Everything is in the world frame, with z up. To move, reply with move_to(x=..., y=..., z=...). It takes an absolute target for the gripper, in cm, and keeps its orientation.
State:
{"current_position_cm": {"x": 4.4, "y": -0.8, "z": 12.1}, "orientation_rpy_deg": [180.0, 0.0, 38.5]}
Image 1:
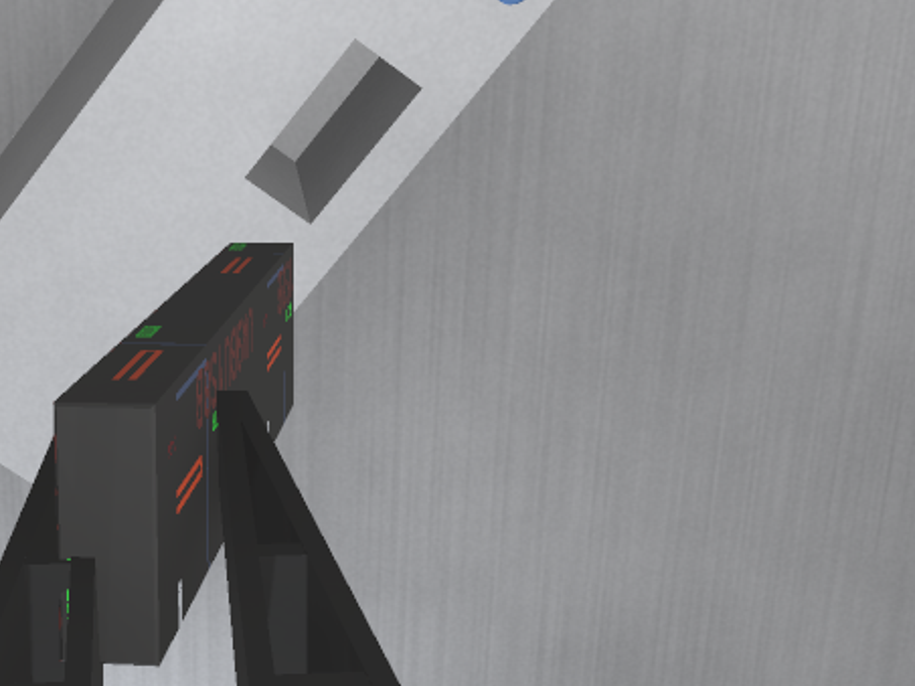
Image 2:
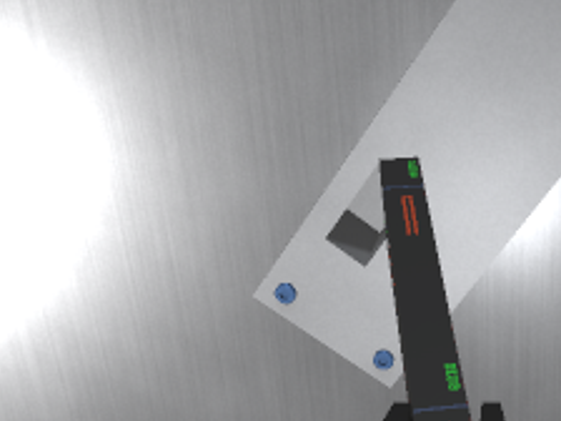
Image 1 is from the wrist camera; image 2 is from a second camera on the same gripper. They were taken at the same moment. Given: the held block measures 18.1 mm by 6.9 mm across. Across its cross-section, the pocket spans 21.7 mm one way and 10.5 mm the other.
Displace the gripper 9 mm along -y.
move_to(x=4.4, y=-1.7, z=12.1)
